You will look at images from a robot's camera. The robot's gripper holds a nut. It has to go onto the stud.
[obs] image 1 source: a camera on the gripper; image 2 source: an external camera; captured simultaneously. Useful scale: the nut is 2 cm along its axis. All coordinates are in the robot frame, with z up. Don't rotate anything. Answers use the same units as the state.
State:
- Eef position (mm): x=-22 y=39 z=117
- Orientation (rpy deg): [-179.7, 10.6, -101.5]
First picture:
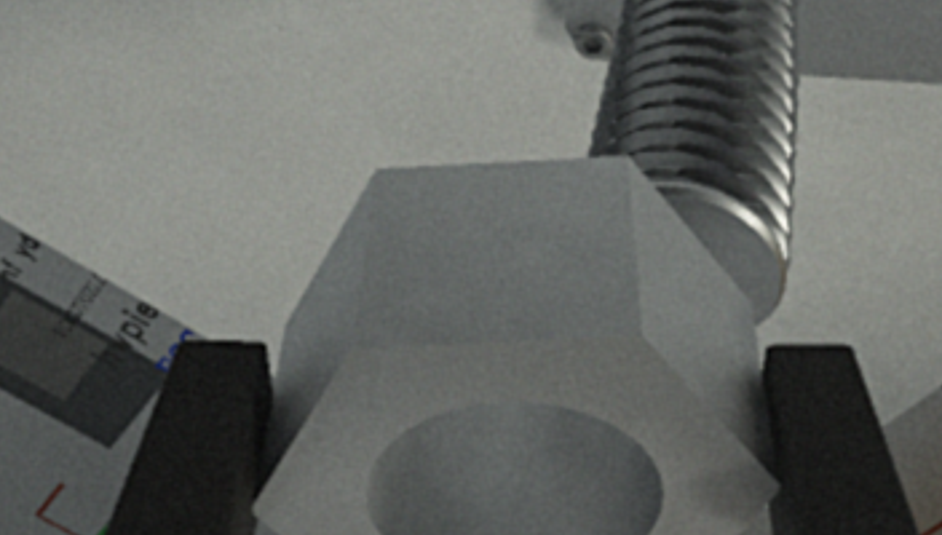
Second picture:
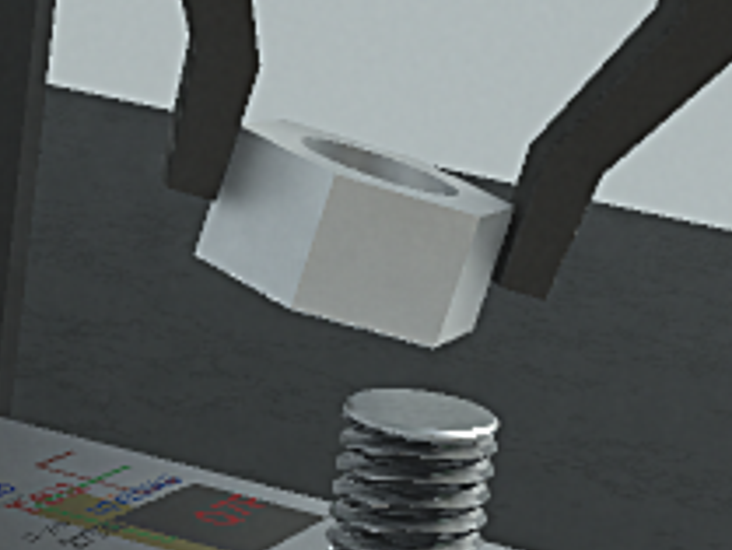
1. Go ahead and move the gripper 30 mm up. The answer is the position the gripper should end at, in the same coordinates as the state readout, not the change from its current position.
x=-22 y=39 z=147
